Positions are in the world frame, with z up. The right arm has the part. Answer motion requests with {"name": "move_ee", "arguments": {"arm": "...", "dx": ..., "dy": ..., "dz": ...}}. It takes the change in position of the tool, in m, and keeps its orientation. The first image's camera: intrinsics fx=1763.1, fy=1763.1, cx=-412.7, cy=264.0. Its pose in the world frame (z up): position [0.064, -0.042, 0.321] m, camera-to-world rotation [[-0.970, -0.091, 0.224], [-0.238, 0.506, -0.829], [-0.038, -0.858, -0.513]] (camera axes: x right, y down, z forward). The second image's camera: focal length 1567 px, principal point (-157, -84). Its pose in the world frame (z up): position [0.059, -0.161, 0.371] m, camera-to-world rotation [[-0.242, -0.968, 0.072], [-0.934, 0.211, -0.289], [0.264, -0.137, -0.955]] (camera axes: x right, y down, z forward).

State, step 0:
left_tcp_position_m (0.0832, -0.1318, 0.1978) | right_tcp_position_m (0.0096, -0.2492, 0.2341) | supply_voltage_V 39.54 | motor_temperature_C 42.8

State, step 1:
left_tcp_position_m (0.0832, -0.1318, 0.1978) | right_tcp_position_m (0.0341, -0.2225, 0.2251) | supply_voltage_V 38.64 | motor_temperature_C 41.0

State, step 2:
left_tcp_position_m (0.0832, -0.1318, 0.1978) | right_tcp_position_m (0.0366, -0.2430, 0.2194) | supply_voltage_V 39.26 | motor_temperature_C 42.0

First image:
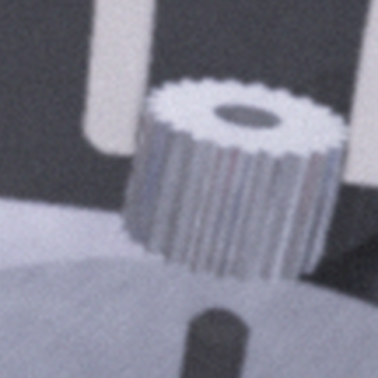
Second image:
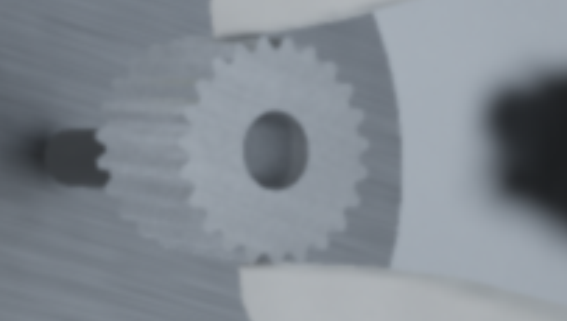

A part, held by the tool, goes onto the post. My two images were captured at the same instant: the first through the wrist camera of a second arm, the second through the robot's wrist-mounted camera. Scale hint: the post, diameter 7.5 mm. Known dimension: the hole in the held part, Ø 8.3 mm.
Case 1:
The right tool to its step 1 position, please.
{"name": "move_ee", "arguments": {"arm": "right", "dx": -0.0025, "dy": 0.0205, "dz": 0.0057}}

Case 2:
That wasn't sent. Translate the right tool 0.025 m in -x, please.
{"name": "move_ee", "arguments": {"arm": "right", "dx": -0.0250, "dy": 0.0000, "dz": 0.0000}}

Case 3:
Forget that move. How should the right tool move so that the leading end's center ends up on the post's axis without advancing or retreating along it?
{"name": "move_ee", "arguments": {"arm": "right", "dx": -0.0017, "dy": 0.0012, "dz": 0.0000}}
